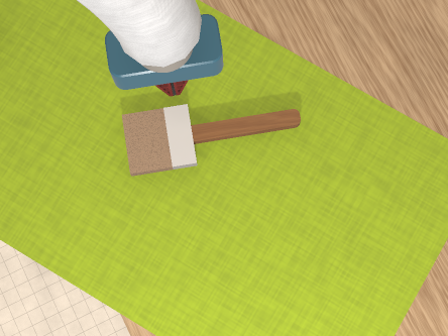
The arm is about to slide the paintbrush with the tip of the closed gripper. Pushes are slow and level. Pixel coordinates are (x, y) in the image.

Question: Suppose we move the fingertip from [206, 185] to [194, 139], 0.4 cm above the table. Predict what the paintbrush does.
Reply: It slides along with almost no turn.
